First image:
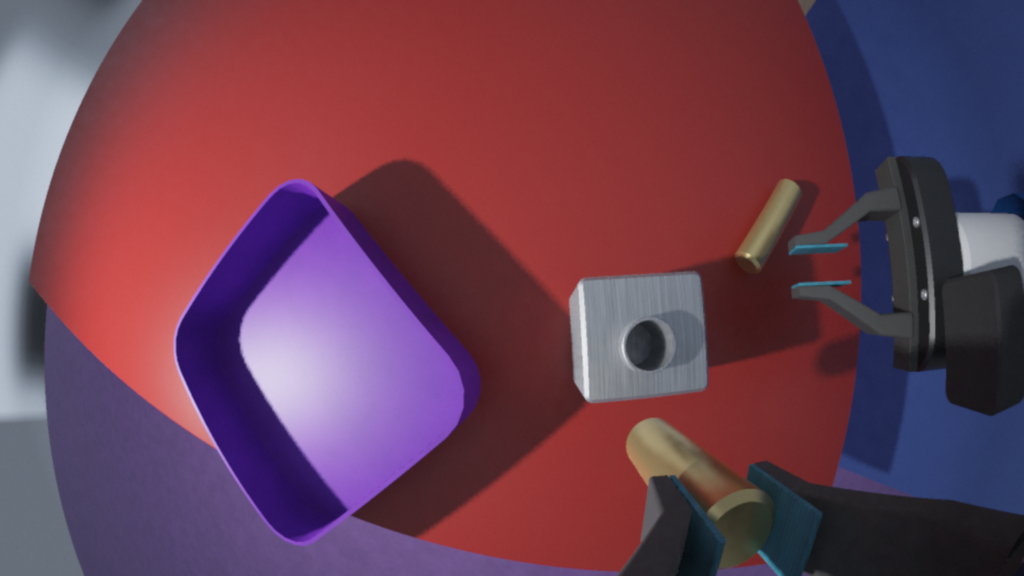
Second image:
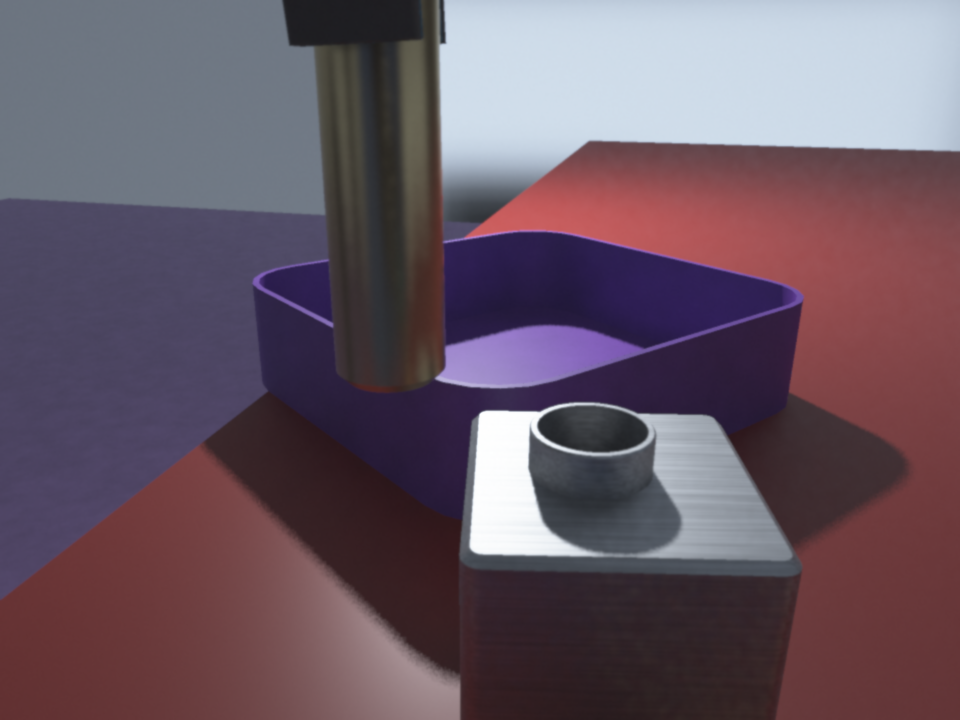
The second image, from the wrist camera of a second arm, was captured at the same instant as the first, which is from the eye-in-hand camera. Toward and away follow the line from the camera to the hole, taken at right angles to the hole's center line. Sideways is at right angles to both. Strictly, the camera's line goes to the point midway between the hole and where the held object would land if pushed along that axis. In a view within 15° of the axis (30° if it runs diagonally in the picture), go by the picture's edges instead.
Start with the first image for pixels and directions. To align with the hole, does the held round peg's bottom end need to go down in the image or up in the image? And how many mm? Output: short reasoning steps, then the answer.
Leading end at (650, 441), hole at (650, 345)
Gap along the axis ≈ 8.1 mm
Pushed straight in, it lands at (645, 436)
Its miss has a component of 83.6 px down in the image
Scale that way ≈ 2.53 px/mm
Offset = 83.6 / 2.53 = 33.0 mm
So: up, 33.0 mm

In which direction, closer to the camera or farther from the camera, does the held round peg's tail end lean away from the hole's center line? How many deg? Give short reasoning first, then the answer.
Leading end at (650, 441)
50 mm back along its center line: (698, 492)
If it were straight, that would be at (700, 491)
The difference has a component of 0.6 px closer to the camera
At about 3.08 px/mm, that's 0.6 / 3.08 = 0.2 mm
Its tail end leans asin(0.2 / 50) = 0° that way
So: 0°

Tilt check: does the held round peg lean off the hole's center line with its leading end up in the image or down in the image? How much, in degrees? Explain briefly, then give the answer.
Leading end at (650, 441)
50 mm back along its center line: (698, 492)
If it were straight, that would be at (700, 491)
The difference has a component of 2.4 px down in the image
At about 3.87 px/mm, that's 2.4 / 3.87 = 0.6 mm
Its tail end leans asin(0.6 / 50) = 1° that way, so its leading end points up in the image
So: up, 1°
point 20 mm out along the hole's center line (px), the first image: (666, 346)
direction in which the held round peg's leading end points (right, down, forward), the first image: [0.10, 0.12, 0.99]
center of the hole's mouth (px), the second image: (592, 427)
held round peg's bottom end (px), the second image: (391, 376)
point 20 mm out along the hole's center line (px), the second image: (598, 322)
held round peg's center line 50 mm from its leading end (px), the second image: (379, 87)
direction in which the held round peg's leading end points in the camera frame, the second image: [0.00, 0.94, 0.35]
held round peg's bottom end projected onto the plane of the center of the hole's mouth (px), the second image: (393, 416)

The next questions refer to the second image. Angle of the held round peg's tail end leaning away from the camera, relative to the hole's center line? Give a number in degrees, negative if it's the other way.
1

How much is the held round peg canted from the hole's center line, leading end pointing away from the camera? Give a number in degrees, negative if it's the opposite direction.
-1
